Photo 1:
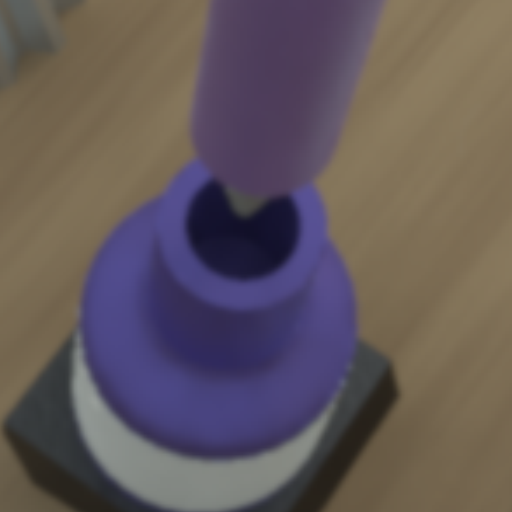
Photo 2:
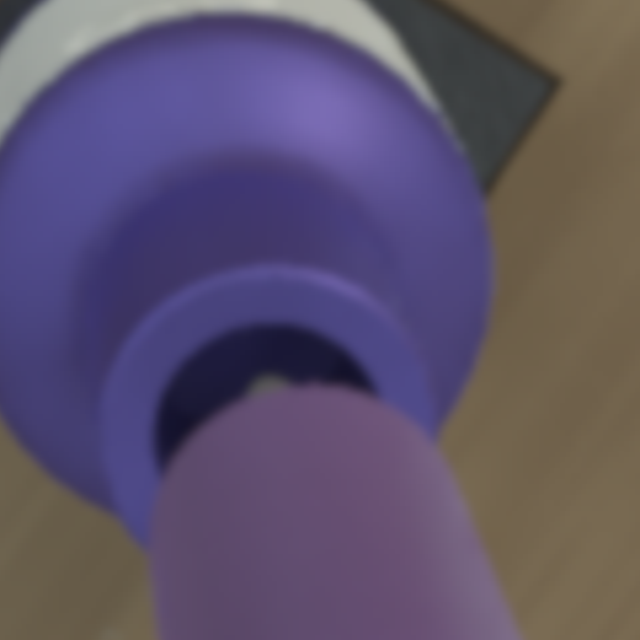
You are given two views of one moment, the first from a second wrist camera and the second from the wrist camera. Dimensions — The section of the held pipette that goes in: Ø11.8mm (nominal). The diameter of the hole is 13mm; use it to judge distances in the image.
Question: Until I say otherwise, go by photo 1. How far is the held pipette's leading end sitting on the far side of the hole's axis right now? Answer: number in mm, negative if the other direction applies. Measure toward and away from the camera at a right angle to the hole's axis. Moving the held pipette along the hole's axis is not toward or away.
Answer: +2.2
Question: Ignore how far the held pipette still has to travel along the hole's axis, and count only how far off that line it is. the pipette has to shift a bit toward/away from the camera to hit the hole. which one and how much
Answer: toward, 2.2 mm
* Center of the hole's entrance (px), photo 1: (243, 224)
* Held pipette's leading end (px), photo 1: (244, 205)
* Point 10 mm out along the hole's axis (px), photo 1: (251, 193)
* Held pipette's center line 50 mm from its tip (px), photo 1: (292, 16)
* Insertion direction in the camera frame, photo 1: [-0.13, 0.48, 0.87]
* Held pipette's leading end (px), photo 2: (269, 398)
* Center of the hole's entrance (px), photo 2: (269, 436)
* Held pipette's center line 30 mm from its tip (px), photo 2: (319, 585)
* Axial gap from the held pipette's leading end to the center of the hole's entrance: 0.1 mm
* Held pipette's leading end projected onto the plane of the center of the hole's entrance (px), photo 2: (269, 397)
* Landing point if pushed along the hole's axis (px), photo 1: (244, 205)
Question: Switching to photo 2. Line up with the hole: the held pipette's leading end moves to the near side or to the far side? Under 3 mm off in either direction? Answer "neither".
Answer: neither
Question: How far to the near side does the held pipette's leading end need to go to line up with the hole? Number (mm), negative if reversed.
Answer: -2.1
